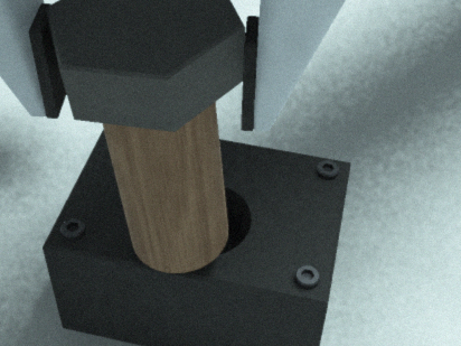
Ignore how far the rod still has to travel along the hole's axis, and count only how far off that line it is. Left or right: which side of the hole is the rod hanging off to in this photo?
left

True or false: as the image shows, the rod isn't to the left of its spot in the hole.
False

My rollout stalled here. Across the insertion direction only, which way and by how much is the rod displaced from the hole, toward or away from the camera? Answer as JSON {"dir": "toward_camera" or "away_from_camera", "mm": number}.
{"dir": "toward_camera", "mm": 8.3}

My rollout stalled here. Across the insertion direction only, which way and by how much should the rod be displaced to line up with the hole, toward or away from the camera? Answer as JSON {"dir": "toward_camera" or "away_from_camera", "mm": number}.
{"dir": "away_from_camera", "mm": 8.3}

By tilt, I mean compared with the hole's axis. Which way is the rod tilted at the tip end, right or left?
Right
